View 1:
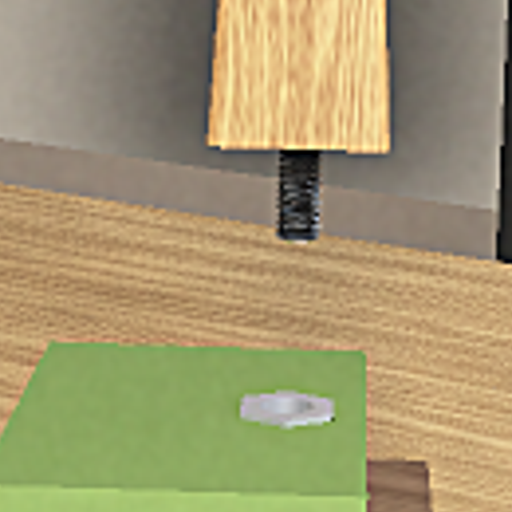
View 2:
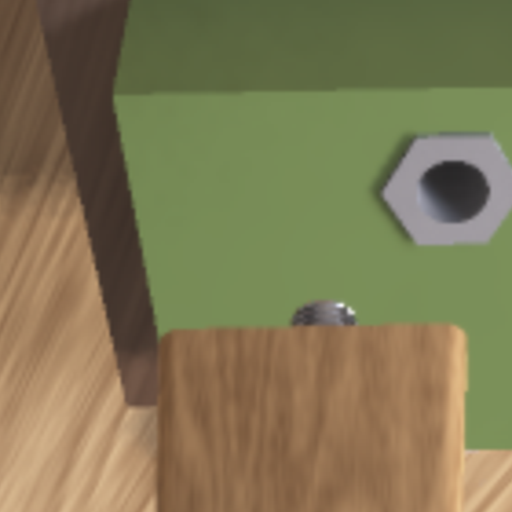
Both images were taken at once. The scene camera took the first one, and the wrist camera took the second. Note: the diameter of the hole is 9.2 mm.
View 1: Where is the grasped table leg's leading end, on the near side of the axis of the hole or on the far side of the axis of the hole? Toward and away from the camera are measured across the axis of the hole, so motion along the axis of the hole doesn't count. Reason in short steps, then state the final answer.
View 1: tip at [297, 237], hole at [286, 405]
View 2: tip at [324, 325], hole at [452, 192]
Let g be the gap along the axis, d the offset away from view 1's camera, and s the offset to the right in view 1
s ≈ 1.0 mm
In view 1 it looks 29.1 mm out along the axis: 0.96 g + 0.29 d = 29.1
In view 2 it looks -15.5 mm across the axis (right is positive): -1.0 d + 0.04 s = -15.5
Solving: g = 25.6 mm, d = 15.5 mm
=> Far side
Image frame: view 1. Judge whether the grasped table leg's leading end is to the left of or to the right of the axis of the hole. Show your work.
Tip at [297, 237], hole at [286, 405]
Gap along the axis ≈ 25.7 mm
Pushed straight in, it lands at [293, 380]
Its miss has a component of 6.0 px right
Scale that way ≈ 5.81 px/mm
Offset = 6.0 / 5.81 = 1.0 mm
=> Right
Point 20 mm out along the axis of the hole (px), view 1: [289, 290]
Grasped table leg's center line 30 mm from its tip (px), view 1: [301, 65]
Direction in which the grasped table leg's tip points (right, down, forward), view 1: [-0.03, 0.98, 0.21]
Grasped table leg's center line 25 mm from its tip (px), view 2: [319, 484]
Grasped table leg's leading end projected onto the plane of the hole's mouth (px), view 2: [327, 190]
